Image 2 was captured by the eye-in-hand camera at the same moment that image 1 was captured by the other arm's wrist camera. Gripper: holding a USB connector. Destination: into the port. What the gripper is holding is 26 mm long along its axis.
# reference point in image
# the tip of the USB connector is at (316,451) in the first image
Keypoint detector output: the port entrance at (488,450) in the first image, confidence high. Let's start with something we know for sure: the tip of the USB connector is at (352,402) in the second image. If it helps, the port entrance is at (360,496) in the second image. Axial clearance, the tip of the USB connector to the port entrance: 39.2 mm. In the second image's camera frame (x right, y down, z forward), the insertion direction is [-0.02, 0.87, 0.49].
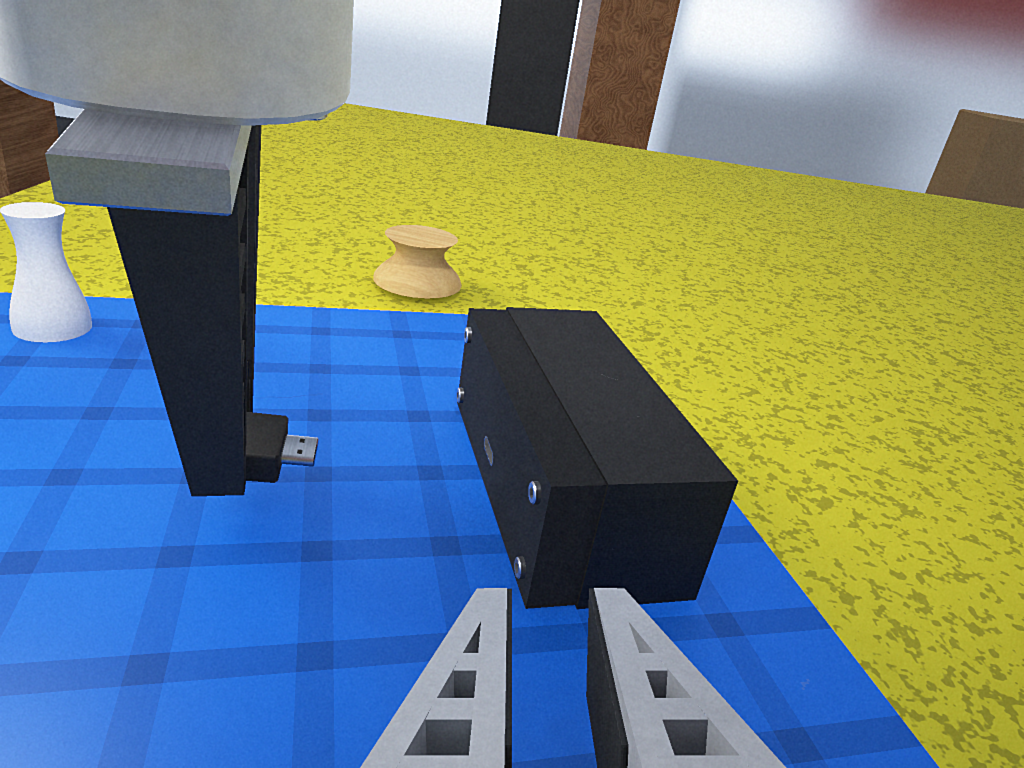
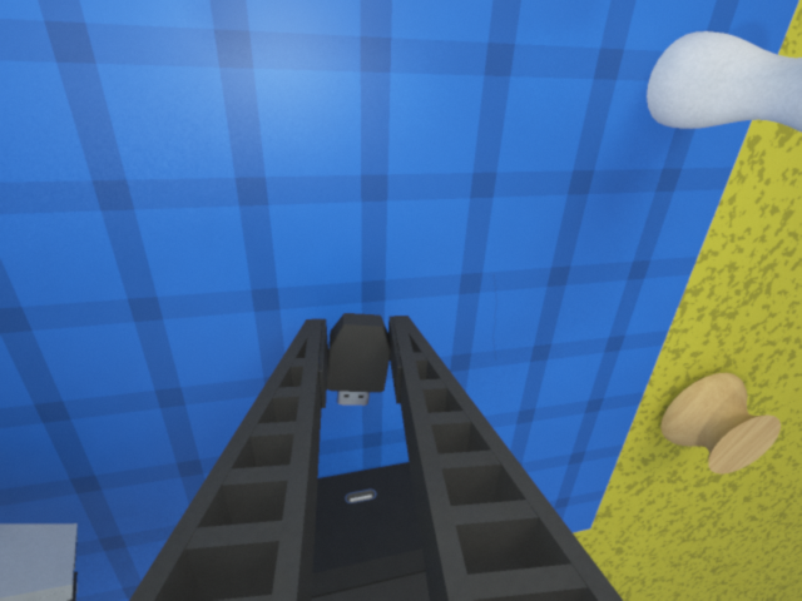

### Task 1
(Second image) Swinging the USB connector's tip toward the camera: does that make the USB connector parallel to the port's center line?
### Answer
yes
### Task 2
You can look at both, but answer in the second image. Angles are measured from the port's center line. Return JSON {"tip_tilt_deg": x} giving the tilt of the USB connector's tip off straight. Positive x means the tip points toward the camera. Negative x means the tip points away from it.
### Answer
{"tip_tilt_deg": -2.1}
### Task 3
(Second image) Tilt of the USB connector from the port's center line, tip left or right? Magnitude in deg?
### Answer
left, 6.9 degrees
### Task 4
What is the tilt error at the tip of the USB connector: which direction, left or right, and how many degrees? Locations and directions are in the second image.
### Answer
Left, 6.9°
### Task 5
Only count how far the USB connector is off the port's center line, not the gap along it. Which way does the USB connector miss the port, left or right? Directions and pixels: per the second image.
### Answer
left
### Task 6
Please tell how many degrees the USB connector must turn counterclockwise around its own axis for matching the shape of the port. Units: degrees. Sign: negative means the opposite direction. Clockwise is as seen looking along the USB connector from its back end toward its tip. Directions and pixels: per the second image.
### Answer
7.3
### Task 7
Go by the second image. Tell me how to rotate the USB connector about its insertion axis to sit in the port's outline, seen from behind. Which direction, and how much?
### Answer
Counterclockwise, 7.3 degrees
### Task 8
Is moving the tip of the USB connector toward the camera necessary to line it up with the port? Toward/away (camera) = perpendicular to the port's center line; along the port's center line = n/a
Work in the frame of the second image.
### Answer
no
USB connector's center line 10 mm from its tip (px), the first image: (268,447)
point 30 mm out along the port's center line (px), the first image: (358,452)
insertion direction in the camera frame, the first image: [0.96, 0.01, 0.27]
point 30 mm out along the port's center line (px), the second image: (358,423)
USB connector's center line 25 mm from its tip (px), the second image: (362,322)
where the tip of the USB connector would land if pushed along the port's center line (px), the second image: (356,500)
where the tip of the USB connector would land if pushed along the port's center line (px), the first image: (490,449)
